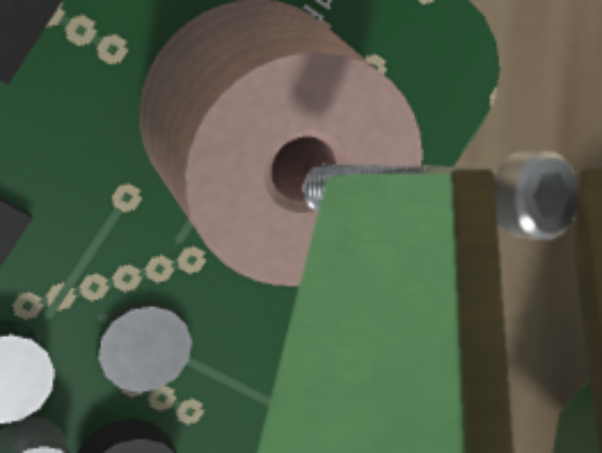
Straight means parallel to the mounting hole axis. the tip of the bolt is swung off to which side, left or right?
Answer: left

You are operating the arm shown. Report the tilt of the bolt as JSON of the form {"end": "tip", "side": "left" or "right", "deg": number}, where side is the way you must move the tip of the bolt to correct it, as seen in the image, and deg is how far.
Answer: {"end": "tip", "side": "right", "deg": 21}

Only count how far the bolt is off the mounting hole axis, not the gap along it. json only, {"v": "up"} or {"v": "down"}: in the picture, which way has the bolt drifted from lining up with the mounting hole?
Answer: {"v": "up"}

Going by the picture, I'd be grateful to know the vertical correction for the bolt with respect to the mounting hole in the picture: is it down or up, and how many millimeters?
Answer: Down, 1 mm

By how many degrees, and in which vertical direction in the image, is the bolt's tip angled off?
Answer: 15° down

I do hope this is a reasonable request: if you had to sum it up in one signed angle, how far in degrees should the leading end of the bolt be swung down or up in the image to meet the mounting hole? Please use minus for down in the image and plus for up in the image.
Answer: +15°

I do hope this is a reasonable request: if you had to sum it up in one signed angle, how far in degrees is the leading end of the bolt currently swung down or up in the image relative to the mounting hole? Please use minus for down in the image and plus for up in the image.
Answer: -15°
